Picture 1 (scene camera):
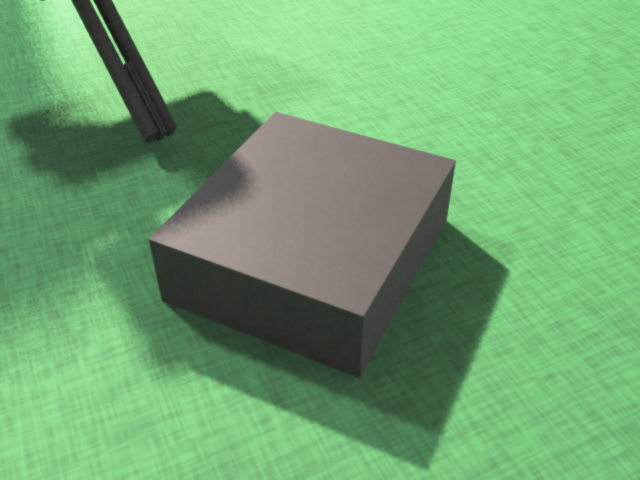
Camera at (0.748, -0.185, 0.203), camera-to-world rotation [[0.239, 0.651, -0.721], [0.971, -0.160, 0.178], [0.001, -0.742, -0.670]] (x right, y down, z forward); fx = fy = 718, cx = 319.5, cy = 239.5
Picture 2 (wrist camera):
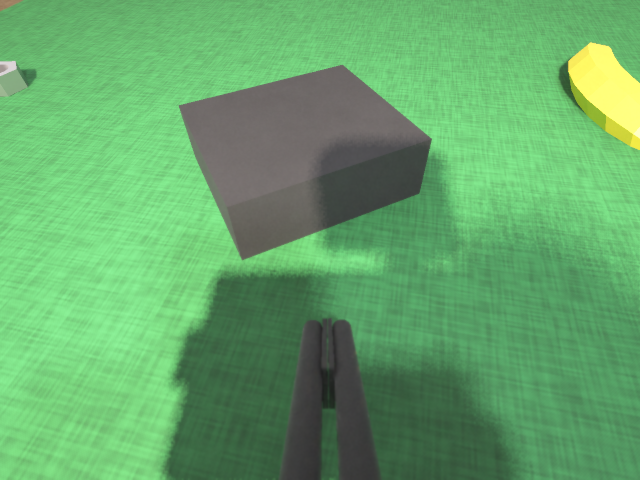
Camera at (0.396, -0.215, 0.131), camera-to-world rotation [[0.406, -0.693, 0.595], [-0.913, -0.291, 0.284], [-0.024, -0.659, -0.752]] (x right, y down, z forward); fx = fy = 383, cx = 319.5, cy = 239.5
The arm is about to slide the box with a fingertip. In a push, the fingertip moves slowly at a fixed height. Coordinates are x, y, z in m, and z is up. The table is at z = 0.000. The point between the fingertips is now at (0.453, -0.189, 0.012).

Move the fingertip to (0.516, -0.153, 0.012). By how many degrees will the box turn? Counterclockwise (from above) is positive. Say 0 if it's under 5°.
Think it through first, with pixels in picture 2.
The push goes from (327, 333) to (307, 192).
In picture 2, it goes mostly up.
The center of mass is at (298, 149). Projected to the push's height, it's at (299, 156).
The push's line passes through the center of mass.
Pushing up, through the center of mass, slides it with almost no turn.
Answer: 0
